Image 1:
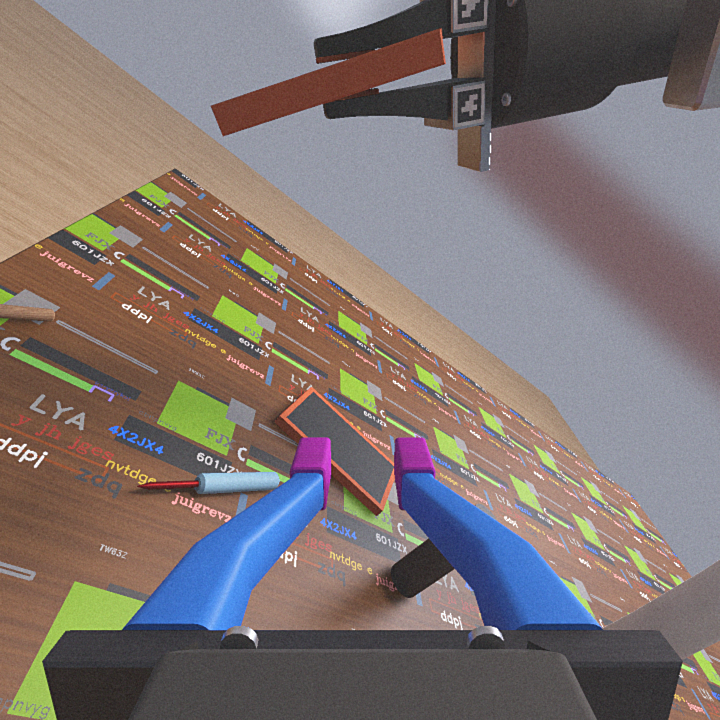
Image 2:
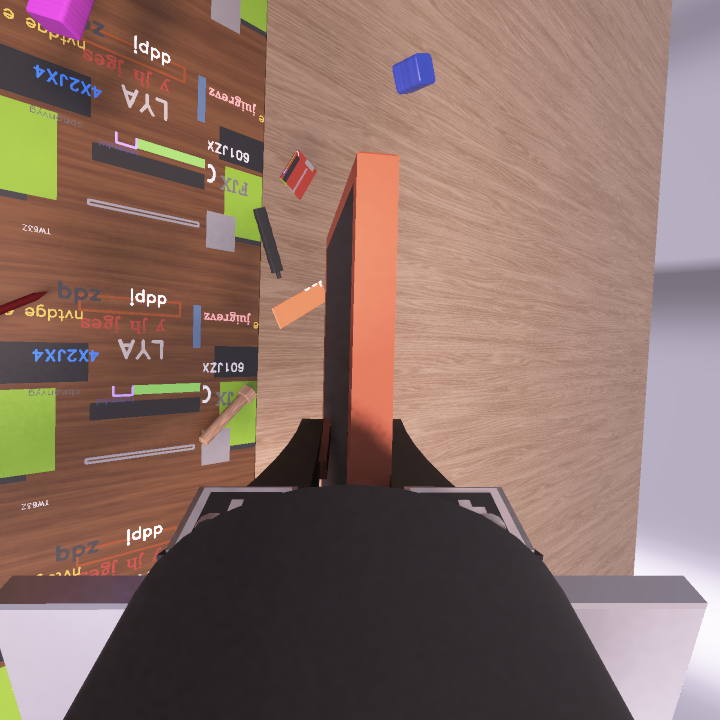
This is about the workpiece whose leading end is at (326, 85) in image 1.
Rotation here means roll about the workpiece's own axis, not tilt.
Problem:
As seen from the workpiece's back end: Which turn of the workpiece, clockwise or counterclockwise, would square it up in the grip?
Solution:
Counterclockwise

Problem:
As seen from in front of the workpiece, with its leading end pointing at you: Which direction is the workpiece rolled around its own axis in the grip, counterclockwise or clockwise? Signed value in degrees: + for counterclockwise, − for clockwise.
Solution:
8
